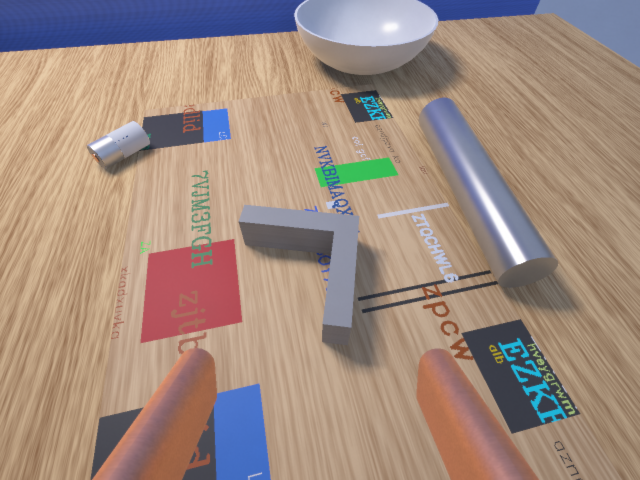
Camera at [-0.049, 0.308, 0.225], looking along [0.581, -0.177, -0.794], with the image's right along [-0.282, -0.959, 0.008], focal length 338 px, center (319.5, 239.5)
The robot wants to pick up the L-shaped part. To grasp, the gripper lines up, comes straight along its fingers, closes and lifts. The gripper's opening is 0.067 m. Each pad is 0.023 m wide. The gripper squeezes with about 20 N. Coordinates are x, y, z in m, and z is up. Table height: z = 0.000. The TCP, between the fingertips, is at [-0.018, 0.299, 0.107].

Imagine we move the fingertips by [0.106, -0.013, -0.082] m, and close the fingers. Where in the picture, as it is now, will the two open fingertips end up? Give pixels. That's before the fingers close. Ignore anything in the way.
[246, 256] and [340, 257]

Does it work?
No.

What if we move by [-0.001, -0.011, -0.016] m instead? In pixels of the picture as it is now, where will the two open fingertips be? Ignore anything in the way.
[257, 384] and [435, 384]

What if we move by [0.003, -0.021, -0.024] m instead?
[280, 373] and [445, 373]

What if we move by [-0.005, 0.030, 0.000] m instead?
[120, 423] and [337, 422]

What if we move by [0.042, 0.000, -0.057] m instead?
[233, 331] and [357, 331]
